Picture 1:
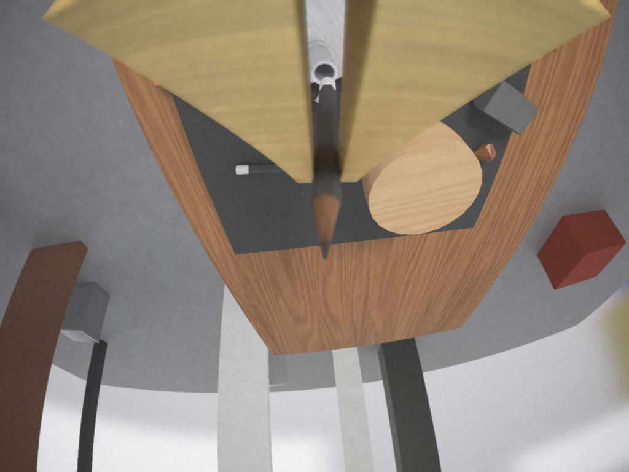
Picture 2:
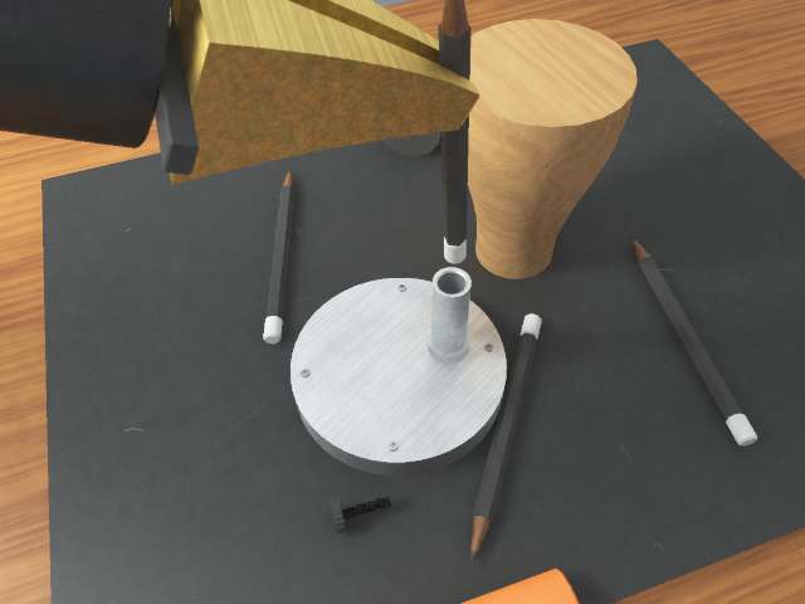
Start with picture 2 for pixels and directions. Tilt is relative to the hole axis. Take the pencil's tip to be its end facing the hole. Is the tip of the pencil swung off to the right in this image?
Yes.
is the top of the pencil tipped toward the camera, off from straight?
yes
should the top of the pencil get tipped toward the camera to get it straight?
no
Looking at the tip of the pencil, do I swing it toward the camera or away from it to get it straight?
Toward
